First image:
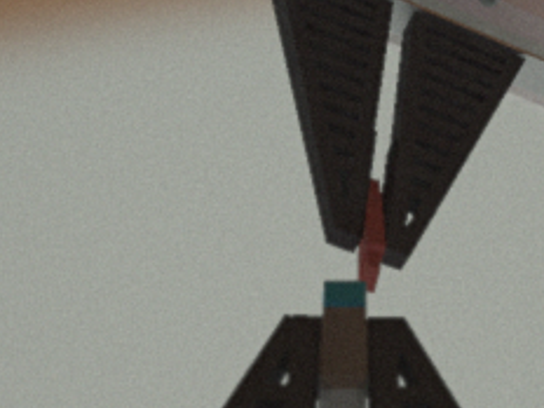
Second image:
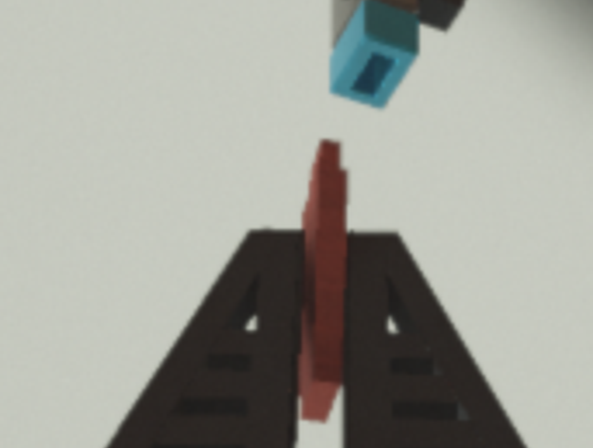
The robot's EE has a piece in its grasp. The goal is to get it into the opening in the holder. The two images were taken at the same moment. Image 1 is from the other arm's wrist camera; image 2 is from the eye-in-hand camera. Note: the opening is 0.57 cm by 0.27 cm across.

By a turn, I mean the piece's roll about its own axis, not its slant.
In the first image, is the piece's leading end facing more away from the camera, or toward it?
toward
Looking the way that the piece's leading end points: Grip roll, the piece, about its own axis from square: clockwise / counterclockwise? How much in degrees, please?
clockwise, 11°
